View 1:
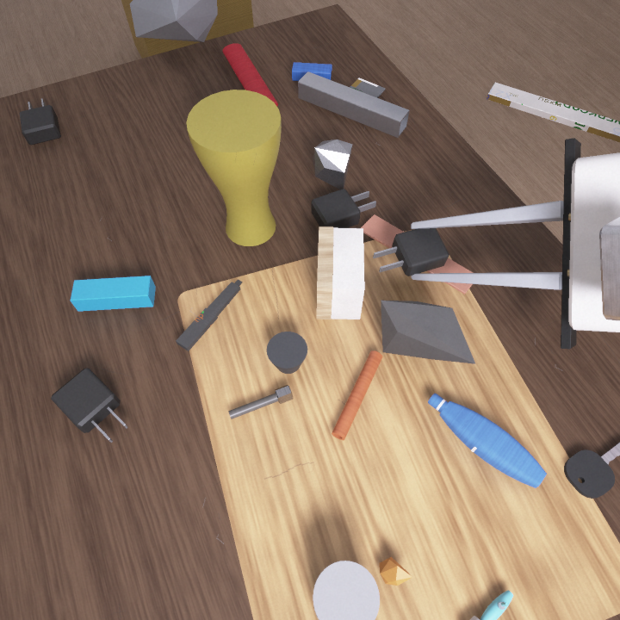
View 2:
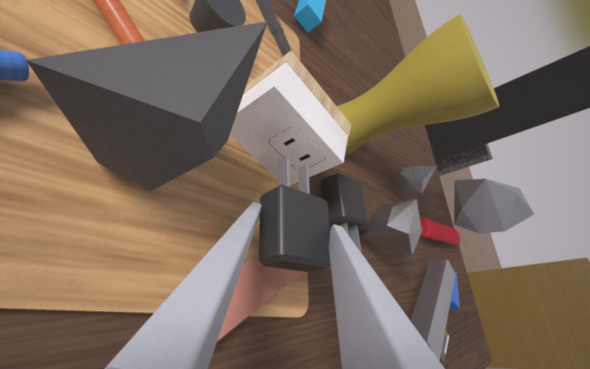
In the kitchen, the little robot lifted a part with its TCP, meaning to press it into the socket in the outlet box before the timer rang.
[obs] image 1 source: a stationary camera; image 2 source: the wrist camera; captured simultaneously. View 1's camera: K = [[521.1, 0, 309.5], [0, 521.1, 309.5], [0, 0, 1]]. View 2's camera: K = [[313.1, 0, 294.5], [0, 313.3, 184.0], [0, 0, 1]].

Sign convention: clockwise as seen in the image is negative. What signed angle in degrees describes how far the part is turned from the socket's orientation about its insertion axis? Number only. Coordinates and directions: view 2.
6

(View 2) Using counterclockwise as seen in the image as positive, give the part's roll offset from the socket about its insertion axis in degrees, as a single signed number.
6

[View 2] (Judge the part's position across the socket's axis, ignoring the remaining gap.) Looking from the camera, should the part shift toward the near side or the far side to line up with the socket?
Far side

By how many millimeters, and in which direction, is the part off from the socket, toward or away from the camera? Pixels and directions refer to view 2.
1.9 mm toward the camera

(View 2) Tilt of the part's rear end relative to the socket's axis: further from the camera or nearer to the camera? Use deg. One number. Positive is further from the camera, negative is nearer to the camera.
12

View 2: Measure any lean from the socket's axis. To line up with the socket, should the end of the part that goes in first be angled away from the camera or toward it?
away

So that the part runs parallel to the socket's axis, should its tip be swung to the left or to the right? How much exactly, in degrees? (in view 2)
Right, 17°

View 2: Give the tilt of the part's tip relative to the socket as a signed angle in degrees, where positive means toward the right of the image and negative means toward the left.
-17°

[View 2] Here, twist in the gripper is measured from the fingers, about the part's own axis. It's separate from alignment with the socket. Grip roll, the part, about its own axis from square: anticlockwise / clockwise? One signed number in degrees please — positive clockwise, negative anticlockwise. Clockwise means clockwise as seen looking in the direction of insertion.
31

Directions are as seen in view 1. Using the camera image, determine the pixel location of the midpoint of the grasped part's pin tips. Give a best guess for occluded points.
(376, 262)

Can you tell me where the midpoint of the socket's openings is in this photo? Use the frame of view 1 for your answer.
(361, 262)

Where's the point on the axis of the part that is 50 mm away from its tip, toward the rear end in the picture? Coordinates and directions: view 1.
(437, 245)

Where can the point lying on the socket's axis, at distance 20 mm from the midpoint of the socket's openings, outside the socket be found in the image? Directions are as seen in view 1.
(388, 263)

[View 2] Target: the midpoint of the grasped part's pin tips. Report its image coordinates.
(293, 161)

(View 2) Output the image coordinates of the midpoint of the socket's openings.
(297, 149)

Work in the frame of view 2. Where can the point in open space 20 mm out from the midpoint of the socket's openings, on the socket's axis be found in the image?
(288, 177)

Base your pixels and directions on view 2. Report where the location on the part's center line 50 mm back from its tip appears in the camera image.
(296, 261)

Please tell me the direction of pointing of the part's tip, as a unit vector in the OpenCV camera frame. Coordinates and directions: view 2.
[-0.03, -0.90, 0.43]

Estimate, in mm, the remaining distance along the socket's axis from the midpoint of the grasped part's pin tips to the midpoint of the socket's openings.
10.9 mm

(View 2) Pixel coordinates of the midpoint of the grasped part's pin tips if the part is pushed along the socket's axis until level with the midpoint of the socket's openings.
(298, 147)

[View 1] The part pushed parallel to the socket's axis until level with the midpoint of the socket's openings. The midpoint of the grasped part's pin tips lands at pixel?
(362, 262)

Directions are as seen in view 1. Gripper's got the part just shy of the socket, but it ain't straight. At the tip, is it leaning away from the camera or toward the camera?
Toward
